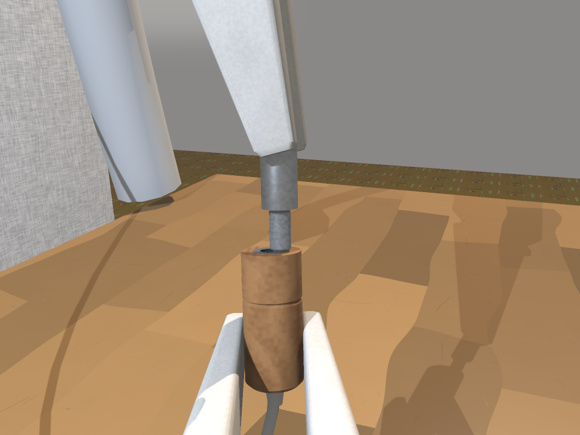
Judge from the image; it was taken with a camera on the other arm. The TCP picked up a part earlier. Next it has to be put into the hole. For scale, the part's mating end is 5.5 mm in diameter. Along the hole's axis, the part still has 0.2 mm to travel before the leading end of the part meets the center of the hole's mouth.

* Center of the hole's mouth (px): (271, 250)
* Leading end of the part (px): (280, 250)
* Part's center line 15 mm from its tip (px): (279, 192)
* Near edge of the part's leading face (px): (280, 252)
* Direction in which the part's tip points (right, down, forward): [0.02, 0.99, 0.15]
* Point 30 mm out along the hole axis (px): (267, 133)
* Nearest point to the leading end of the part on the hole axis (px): (271, 249)
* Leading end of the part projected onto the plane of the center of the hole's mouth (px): (280, 251)
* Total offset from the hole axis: 3 mm
